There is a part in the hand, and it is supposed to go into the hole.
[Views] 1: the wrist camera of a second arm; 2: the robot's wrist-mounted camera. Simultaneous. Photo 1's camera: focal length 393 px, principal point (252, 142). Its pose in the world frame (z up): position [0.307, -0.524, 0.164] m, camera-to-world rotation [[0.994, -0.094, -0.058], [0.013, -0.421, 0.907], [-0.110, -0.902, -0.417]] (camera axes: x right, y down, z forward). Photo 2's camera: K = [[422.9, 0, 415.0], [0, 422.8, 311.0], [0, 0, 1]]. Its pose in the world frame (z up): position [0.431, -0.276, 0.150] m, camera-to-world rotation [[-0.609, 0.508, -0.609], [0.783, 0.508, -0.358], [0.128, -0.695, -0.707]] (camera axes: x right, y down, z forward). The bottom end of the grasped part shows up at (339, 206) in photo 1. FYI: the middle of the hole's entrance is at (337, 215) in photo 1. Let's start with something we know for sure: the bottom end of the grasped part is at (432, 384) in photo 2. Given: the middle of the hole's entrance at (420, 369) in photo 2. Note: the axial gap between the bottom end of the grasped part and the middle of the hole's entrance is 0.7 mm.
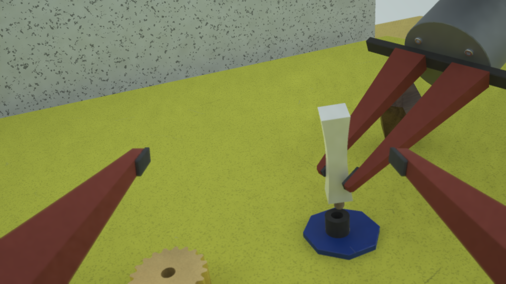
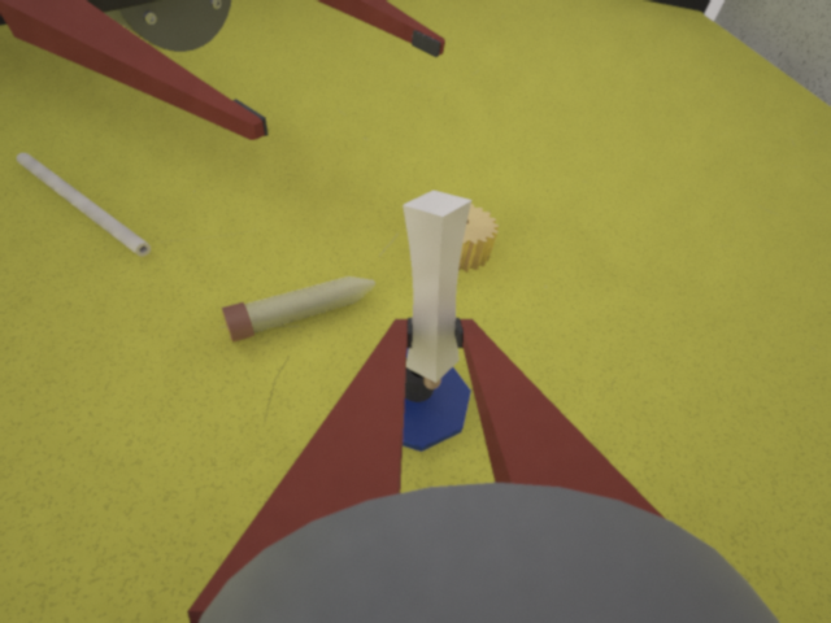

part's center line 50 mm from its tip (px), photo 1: (335, 144)
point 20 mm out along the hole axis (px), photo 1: (336, 187)
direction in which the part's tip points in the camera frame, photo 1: [0.17, 0.79, 0.59]
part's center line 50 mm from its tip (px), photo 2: (435, 270)
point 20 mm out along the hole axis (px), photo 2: (427, 336)
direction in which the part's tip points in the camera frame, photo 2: [0.00, 0.82, 0.58]
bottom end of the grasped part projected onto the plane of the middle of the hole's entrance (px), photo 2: (431, 385)
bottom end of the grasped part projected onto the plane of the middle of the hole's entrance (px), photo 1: (339, 207)
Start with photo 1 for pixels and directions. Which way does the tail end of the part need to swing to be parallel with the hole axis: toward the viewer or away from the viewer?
away
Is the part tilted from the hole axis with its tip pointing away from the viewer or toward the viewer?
away
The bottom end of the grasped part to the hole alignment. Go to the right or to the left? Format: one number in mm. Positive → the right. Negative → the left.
-1
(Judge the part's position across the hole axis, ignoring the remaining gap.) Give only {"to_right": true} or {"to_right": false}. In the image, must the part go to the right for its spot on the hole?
{"to_right": false}
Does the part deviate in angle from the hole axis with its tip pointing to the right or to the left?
right
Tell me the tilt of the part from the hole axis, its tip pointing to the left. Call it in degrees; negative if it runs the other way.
-2
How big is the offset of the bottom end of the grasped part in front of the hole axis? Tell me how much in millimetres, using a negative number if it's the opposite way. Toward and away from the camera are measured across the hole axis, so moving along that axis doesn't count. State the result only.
-8
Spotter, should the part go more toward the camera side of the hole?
Yes
